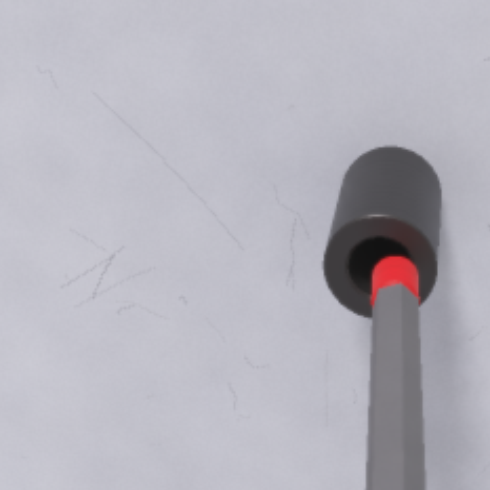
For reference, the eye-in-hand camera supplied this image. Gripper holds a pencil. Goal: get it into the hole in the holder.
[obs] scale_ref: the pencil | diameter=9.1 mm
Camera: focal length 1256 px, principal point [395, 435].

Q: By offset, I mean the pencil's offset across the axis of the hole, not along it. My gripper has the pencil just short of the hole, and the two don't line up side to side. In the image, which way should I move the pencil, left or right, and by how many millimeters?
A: Left, 3 mm
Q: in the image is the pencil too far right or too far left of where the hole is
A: too far right
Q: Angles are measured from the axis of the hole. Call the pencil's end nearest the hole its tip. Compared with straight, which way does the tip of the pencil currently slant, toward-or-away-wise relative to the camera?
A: Away from the camera
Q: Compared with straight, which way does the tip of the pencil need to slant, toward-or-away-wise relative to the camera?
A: Toward the camera
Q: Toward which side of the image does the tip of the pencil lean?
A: Left
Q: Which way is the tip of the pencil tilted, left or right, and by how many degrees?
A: Left, 3 degrees
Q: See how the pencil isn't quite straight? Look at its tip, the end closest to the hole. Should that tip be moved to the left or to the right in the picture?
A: Right
